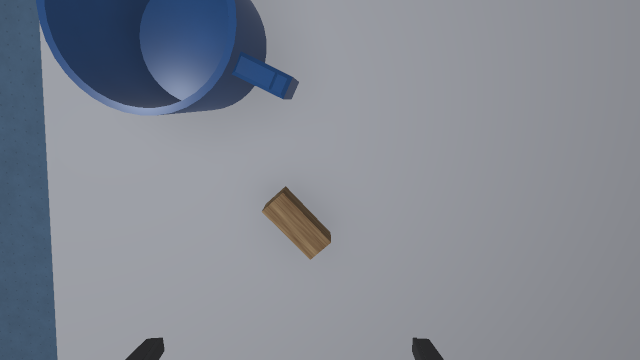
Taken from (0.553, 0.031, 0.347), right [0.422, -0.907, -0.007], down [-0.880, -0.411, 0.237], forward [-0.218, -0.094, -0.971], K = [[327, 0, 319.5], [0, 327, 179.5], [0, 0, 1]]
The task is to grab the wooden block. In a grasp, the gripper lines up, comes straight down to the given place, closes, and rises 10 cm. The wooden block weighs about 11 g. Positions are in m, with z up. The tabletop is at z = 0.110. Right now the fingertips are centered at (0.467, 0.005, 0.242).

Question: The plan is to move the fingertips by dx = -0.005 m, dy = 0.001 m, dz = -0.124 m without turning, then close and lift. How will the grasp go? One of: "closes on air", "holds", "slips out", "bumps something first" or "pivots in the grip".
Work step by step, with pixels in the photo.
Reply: Open fingertips: (238, 228) and (362, 228)
Their height above the table: 0.009 m
Way in: clear.
The fingers overlap it by 0.009 m from their tips.
Width at the pads: 0.031 m
Once gripped, the pads press on it about 15° from head-on.
Weight: about 11 g
Center of mass: (297, 222), 0.006 m horizontally from the middle of where it's gripped
The pads can hold that.
Answer: holds

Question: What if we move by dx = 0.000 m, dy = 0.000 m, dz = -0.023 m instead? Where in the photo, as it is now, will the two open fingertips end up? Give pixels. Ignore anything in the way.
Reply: (188, 306) and (398, 306)
